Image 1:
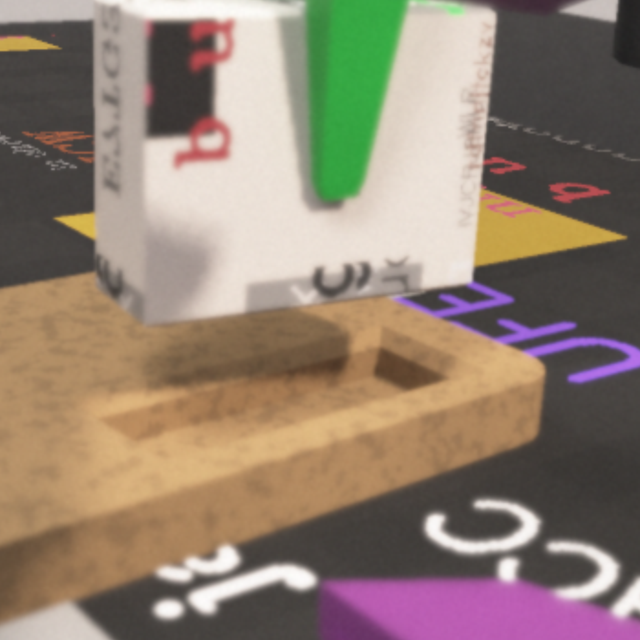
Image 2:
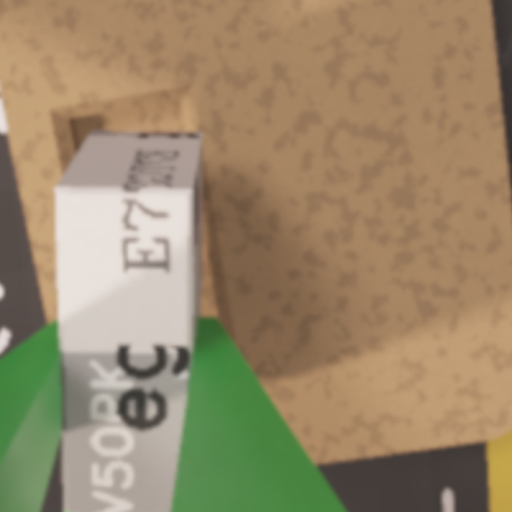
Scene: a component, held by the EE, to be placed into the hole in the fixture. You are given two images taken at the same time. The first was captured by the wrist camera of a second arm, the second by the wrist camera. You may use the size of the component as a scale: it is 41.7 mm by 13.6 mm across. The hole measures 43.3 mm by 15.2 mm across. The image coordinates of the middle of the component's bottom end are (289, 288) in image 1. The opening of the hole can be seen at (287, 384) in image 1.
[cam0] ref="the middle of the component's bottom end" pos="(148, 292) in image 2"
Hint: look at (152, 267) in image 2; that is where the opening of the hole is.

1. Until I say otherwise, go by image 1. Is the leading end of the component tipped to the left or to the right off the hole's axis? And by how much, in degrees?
0.2° left
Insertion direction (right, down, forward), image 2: [0.04, -0.28, 0.96]
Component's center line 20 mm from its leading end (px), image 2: (135, 346)
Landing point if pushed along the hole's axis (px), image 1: (285, 383)
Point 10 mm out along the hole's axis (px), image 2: (146, 289)
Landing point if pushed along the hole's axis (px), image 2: (154, 267)
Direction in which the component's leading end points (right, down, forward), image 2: [0.04, -0.28, 0.96]
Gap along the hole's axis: 11.8 mm
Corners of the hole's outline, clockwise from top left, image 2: (66, 121), (179, 102), (232, 405), (126, 420)
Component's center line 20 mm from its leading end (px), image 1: (297, 116)

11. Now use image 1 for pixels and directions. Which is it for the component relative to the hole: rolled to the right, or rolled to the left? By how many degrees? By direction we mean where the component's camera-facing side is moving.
10.0° left

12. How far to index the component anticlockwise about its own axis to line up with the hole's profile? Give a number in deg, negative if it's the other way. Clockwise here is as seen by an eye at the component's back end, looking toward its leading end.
10.0
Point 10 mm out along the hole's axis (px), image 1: (291, 304)

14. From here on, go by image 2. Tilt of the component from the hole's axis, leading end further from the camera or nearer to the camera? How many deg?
0.2° nearer

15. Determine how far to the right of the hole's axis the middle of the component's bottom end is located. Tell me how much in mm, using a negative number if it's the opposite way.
0.3
